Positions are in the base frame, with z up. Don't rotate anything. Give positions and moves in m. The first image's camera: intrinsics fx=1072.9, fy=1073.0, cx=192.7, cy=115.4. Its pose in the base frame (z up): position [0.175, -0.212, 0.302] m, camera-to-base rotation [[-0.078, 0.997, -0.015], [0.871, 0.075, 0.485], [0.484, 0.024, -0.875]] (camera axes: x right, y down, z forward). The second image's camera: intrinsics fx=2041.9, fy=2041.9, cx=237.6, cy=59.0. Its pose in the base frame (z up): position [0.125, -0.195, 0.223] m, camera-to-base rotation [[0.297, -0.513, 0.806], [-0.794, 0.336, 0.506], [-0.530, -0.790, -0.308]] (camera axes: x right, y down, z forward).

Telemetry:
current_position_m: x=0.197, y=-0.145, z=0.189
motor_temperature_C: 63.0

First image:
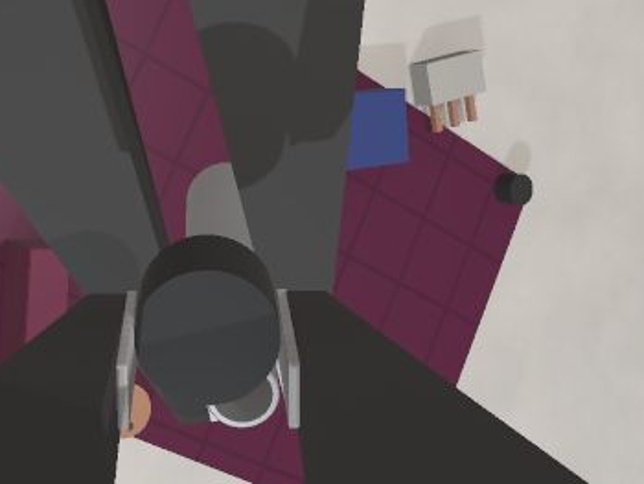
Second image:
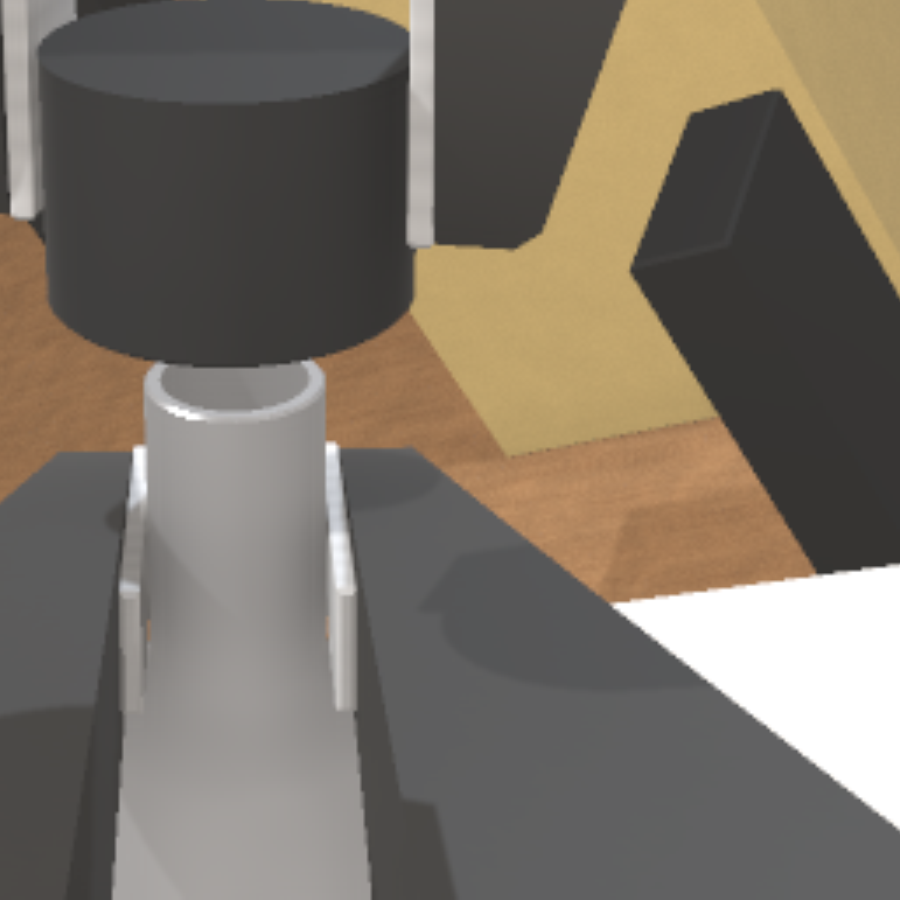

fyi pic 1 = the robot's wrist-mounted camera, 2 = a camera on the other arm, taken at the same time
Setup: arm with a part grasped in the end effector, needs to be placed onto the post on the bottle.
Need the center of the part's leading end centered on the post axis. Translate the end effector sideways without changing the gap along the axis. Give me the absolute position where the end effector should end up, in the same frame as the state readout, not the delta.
x=0.217, y=-0.136, z=0.187
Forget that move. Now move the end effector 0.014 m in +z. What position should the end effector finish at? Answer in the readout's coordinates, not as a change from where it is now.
x=0.197, y=-0.145, z=0.203
